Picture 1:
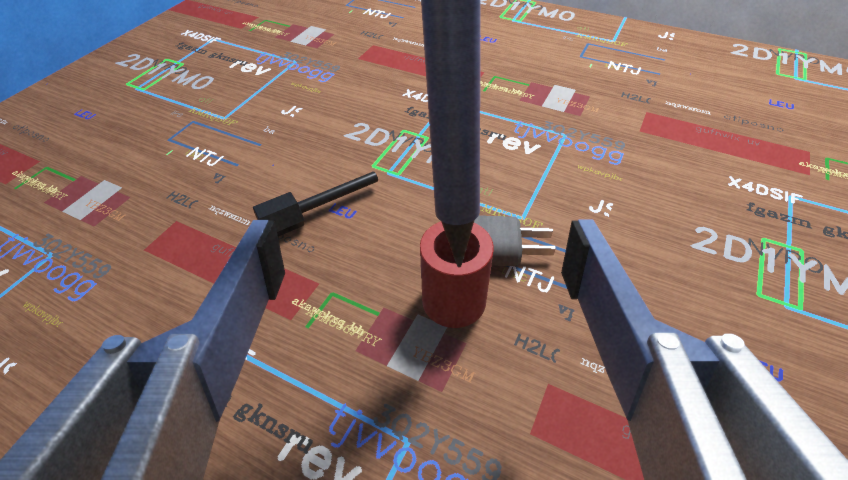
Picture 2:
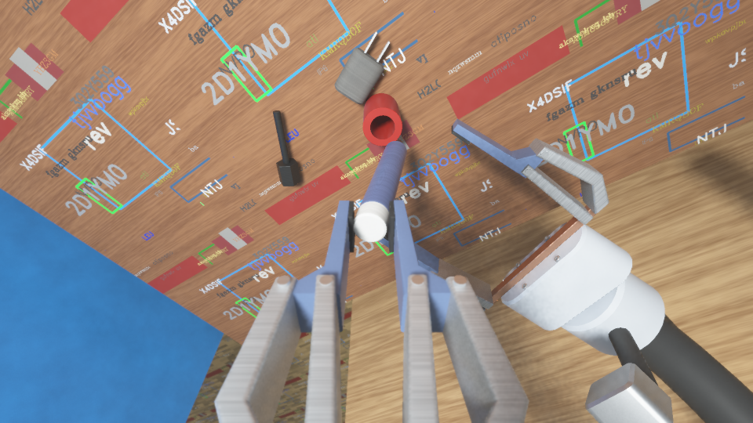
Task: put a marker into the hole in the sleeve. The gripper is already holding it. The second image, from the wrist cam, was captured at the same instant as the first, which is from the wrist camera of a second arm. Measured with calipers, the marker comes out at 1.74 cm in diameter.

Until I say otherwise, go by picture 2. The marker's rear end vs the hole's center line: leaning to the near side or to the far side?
near side
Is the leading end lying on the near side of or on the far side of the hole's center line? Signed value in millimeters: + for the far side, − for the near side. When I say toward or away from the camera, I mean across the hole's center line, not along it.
10
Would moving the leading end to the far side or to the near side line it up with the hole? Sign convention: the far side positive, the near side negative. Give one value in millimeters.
-10
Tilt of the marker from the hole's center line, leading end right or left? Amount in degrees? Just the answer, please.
10.2° right
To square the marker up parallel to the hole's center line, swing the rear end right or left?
right
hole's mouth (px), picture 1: (456, 245)
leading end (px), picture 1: (459, 266)
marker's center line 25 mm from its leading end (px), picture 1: (457, 219)
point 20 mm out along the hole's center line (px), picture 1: (457, 215)
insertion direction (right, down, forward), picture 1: [0.02, 0.65, 0.76]
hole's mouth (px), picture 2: (382, 127)
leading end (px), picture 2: (400, 139)
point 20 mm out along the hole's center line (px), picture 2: (383, 136)
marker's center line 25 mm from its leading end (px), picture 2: (396, 150)
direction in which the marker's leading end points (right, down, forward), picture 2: [0.19, -0.52, 0.83]
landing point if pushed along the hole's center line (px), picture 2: (399, 136)
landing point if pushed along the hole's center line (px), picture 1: (458, 275)
